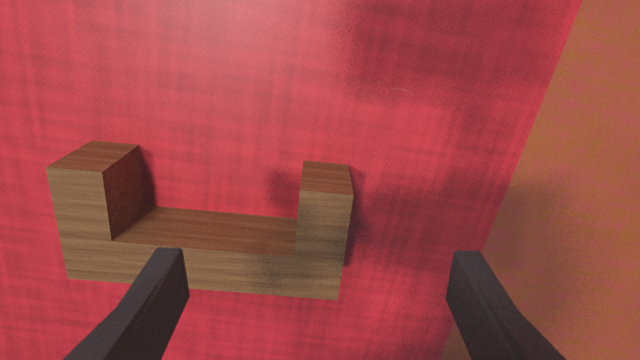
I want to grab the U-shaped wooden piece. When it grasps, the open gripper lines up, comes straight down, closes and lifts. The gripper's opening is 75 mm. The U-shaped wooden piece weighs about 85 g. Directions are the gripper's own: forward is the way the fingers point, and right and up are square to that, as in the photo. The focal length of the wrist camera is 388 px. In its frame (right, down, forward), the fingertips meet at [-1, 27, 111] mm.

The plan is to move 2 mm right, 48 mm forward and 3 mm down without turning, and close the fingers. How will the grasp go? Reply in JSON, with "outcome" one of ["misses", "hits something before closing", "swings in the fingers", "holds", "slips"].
{"outcome": "misses"}

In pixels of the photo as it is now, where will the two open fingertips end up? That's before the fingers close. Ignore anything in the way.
[231, 205] and [417, 207]

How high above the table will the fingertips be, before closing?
38 mm

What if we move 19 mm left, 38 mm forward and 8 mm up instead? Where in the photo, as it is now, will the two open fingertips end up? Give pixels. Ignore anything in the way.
[165, 189] and [369, 191]

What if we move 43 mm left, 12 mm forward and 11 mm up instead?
[55, 217] and [301, 220]
